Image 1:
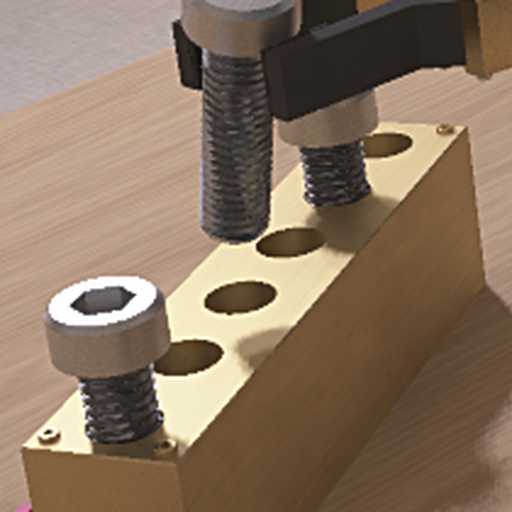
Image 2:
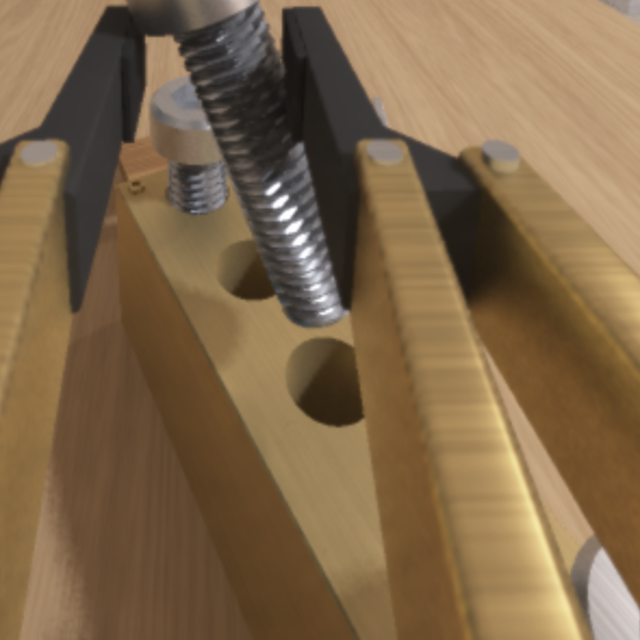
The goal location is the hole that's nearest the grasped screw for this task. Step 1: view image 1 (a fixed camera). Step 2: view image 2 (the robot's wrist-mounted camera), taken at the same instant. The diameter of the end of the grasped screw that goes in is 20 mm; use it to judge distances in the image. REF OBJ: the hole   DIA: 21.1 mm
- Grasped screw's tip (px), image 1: (234, 222)
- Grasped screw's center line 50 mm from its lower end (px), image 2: (246, 96)
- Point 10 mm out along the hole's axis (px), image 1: (235, 265)
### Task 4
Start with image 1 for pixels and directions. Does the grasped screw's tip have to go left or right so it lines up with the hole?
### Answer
Left
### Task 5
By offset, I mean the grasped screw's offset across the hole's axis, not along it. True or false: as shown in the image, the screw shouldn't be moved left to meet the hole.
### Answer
False
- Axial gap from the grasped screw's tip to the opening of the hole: 24.5 mm
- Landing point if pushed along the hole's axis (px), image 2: (317, 378)
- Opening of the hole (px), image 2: (330, 378)
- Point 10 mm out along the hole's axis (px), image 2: (332, 344)
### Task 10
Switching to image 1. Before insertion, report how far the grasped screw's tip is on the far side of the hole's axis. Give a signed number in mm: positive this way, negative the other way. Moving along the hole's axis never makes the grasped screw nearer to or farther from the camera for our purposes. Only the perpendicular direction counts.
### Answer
-2.6
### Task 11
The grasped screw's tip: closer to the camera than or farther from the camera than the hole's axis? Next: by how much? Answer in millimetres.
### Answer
Closer, 2.6 mm
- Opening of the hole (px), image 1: (240, 297)
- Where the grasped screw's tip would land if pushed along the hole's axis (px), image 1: (246, 300)
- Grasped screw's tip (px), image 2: (322, 292)
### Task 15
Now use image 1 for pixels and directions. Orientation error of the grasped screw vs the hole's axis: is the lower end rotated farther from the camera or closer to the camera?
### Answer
Farther
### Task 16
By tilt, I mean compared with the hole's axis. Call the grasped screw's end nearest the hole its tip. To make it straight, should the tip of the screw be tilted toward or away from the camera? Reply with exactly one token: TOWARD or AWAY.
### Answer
TOWARD
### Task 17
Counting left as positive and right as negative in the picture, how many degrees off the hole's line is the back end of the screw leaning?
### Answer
-8°
